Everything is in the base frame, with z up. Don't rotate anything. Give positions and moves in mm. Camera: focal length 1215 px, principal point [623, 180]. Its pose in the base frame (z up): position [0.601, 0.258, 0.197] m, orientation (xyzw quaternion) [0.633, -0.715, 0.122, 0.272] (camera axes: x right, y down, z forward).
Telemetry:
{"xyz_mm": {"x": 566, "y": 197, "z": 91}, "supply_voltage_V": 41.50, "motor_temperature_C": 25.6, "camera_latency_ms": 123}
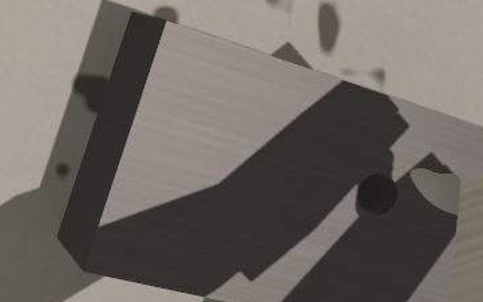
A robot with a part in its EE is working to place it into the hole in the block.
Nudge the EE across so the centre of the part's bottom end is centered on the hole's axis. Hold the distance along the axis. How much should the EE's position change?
{"x": -4, "y": 2, "z": 0}
